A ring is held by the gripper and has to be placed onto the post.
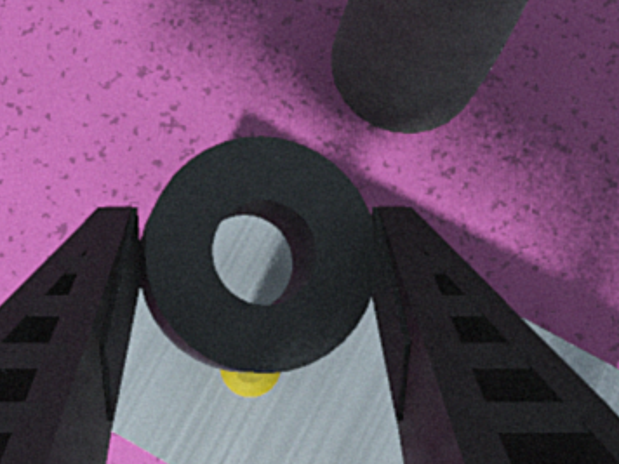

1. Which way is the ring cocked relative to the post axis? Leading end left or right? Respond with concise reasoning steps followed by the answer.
Leading end at (245, 262)
10 mm back along its center line: (261, 253)
If it were straight, that would be at (245, 253)
The difference has a component of 16.4 px right
At about 8.05 px/mm, that's 16.4 / 8.05 = 2.0 mm
Its back end leans asin(2.0 / 10) = 12° that way, so its leading end points left
=> Left

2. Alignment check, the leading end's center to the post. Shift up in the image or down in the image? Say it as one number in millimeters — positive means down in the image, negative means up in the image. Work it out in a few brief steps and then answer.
Leading end at (245, 262), post at (250, 365)
Gap along the axis ≈ 4.3 mm
Pushed straight on, it lands at (246, 266)
Its miss has a component of 99.2 px up in the image
Scale that way ≈ 7.3 px/mm
Offset = 99.2 / 7.3 = 13.6 mm
=> +13.6
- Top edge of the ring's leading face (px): (246, 158)
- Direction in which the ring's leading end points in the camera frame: [-0.20, 0.20, 0.96]
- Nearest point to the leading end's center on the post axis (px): (250, 365)
